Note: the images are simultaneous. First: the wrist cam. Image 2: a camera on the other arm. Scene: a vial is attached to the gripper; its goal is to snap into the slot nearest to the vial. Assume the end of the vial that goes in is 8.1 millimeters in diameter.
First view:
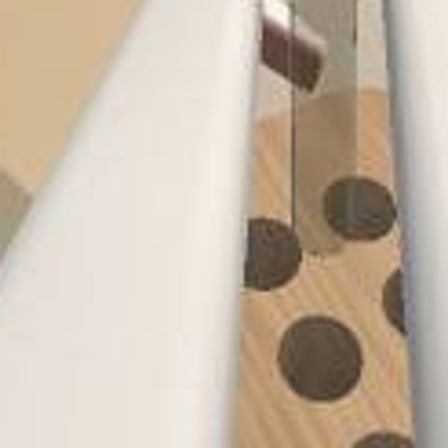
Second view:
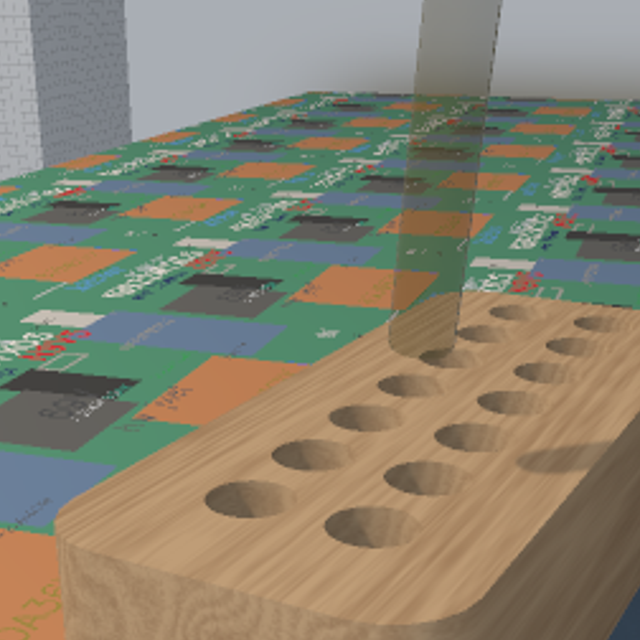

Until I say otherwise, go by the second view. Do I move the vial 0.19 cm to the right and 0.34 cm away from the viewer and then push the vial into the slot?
No. Swing the vial's top 4° to the left and 4° away from the viewer, pivoting on its tip. Then make that move, and guide it straight in.
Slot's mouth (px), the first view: x=320, y=357
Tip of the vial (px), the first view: x=322, y=231
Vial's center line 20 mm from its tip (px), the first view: x=322, y=114
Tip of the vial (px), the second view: x=420, y=348
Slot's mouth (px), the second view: x=428, y=478
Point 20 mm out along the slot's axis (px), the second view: x=436, y=327
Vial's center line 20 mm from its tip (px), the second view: x=440, y=180
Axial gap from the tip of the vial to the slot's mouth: 1.84 cm
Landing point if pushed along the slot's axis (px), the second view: x=413, y=487
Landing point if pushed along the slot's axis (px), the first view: x=309, y=330
